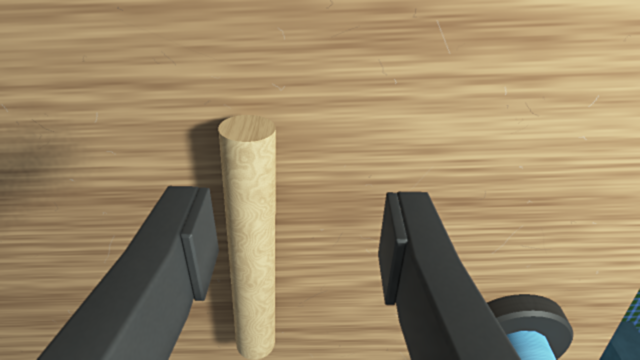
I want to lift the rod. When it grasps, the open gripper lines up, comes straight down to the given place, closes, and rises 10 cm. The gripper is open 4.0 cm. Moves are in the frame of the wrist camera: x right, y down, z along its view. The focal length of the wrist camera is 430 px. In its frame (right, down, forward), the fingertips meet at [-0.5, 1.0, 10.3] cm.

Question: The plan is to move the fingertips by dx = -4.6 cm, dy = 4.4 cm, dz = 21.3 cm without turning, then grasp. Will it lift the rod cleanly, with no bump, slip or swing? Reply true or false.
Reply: true

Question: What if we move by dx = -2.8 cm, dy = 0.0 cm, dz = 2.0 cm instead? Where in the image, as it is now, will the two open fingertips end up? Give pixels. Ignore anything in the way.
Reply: [134, 213] and [274, 217]

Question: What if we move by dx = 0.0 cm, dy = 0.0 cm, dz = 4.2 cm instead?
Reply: [245, 208] and [363, 211]

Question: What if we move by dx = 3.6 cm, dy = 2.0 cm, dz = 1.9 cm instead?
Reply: [359, 285] and [500, 288]

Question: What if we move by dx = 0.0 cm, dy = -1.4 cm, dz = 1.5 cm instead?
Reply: [227, 164] and [373, 167]

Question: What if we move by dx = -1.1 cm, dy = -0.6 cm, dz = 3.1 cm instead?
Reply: [202, 190] and [331, 193]

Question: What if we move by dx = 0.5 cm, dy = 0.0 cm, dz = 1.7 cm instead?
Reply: [247, 214] and [390, 217]
